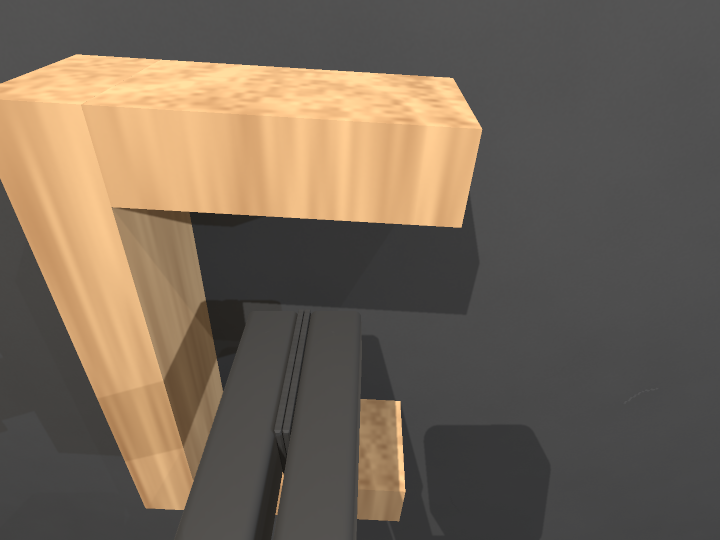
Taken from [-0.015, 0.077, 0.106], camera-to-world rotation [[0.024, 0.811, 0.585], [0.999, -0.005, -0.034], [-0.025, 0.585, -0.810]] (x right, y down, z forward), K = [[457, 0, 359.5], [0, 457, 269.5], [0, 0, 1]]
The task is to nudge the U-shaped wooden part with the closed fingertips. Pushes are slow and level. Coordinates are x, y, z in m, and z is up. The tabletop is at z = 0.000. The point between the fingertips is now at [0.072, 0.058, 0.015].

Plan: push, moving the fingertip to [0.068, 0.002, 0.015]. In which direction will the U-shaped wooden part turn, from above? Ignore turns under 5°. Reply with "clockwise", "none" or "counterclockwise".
none

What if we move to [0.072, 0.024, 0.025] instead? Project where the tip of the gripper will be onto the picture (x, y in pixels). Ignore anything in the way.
[171, 358]

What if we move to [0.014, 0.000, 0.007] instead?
[23, 111]

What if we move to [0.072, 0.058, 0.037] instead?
[296, 396]

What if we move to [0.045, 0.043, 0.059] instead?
[165, 399]

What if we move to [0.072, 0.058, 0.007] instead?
[310, 313]

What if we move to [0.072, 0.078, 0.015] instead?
[380, 331]
